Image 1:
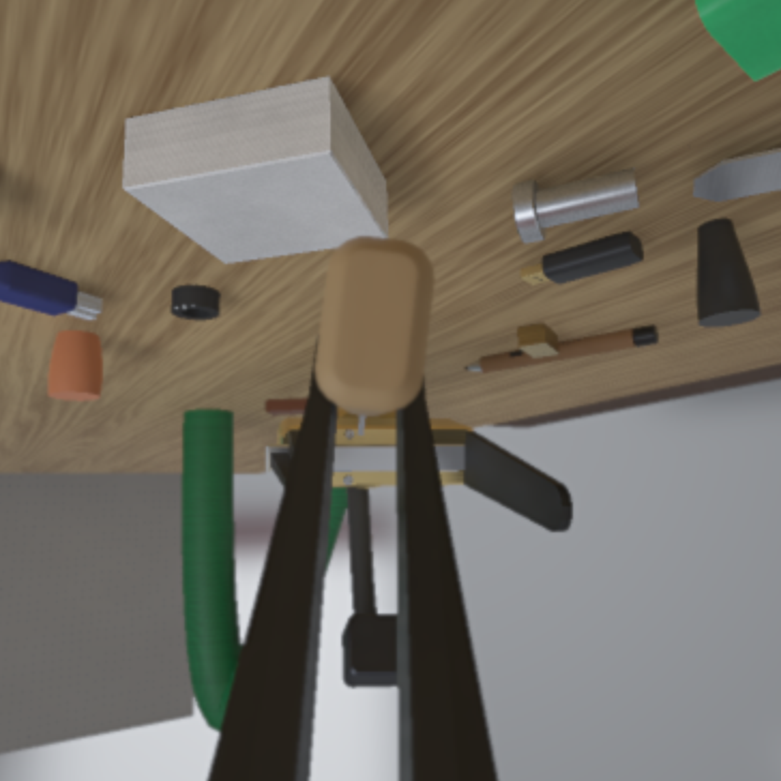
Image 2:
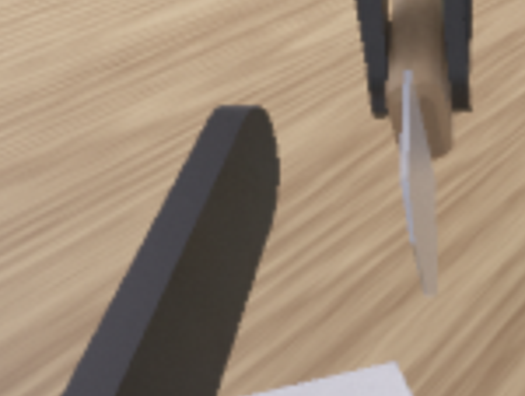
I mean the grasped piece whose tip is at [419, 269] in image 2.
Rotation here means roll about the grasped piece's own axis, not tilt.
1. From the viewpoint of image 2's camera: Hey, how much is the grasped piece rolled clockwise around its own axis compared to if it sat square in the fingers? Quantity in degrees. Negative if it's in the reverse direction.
-5
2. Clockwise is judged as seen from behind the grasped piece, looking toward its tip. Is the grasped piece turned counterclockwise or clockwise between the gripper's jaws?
clockwise
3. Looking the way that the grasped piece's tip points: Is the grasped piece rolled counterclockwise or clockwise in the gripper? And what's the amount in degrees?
5 degrees clockwise
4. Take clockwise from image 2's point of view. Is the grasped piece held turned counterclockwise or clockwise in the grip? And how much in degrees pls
5 degrees counterclockwise
